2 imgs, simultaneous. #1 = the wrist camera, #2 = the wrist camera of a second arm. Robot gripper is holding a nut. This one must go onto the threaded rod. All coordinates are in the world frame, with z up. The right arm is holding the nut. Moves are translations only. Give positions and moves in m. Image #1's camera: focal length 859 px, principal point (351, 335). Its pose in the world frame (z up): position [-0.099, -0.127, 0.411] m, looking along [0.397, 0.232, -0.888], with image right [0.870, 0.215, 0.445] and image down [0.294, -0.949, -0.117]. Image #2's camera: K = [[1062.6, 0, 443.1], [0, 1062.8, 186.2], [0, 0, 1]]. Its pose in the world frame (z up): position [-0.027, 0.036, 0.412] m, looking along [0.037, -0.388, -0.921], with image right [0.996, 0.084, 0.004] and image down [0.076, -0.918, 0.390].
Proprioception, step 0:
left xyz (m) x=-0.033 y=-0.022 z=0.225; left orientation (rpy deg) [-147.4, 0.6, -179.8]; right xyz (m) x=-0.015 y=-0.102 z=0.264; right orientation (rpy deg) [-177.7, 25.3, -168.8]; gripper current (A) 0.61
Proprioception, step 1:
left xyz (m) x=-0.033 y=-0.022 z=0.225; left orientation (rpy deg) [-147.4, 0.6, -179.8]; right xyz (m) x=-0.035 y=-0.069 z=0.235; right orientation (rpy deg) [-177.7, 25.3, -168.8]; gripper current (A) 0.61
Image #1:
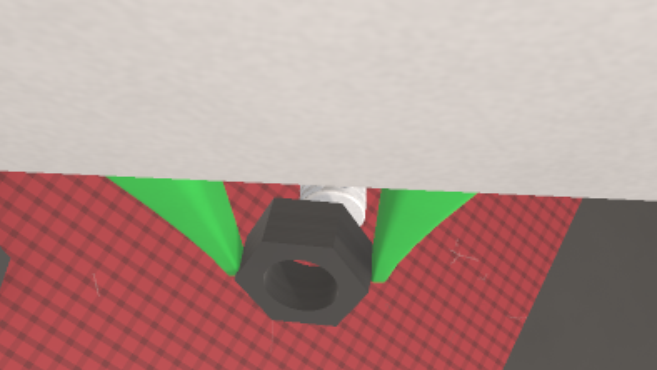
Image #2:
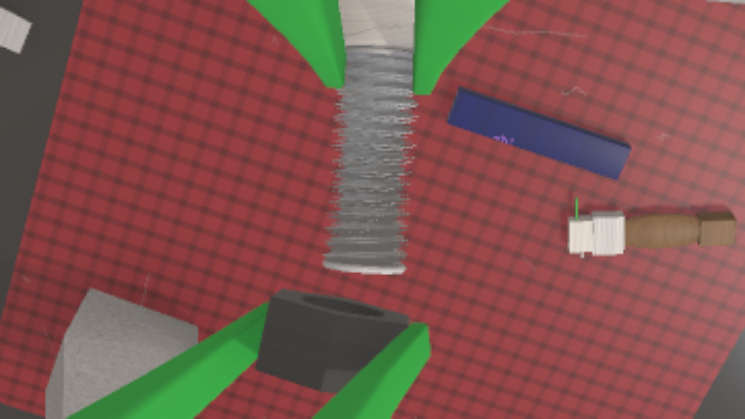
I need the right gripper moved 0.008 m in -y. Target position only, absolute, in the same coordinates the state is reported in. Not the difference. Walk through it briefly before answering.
Now at x=-0.035 y=-0.069 z=0.235
Move by x=0.000 y=-0.008 z=0.000
x: -0.035 + 0.000 = -0.035
y: -0.069 - 0.008 = -0.077
z: 0.235 + 0.000 = 0.235
=> x=-0.035 y=-0.077 z=0.235
